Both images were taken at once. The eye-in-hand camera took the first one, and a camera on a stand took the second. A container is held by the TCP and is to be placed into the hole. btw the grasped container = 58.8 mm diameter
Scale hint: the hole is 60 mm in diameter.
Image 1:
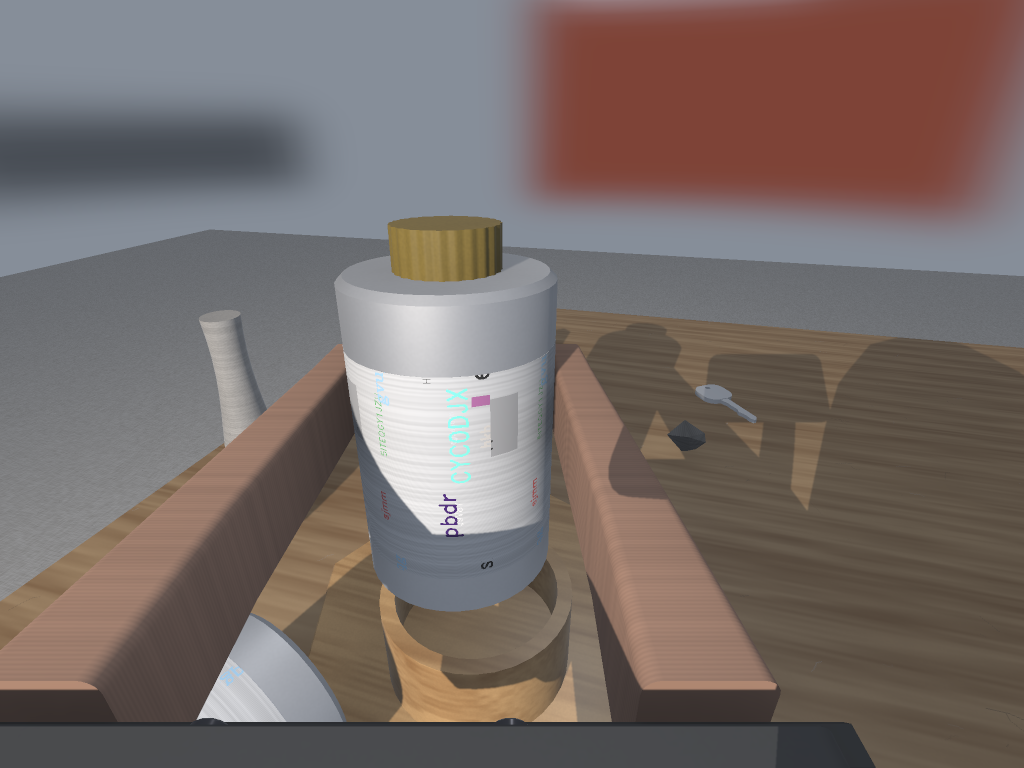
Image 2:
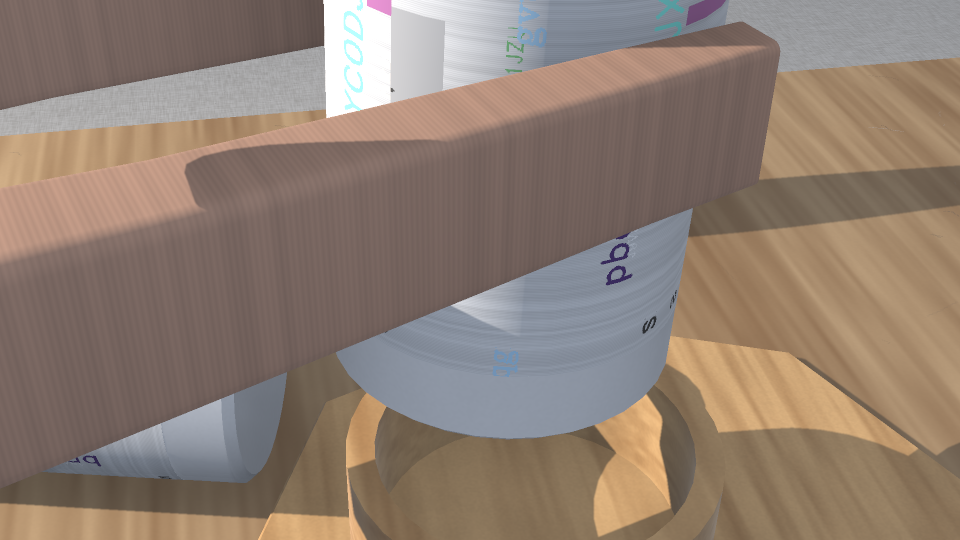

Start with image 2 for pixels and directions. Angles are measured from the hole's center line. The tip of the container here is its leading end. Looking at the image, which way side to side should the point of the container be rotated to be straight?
Right

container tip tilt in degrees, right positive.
-2

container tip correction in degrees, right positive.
2

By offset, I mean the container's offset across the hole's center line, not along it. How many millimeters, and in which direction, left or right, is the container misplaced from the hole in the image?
7.4 mm, left

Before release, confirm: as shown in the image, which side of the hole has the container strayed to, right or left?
Left

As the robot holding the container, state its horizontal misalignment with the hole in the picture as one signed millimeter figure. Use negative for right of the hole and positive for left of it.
+7.4 mm
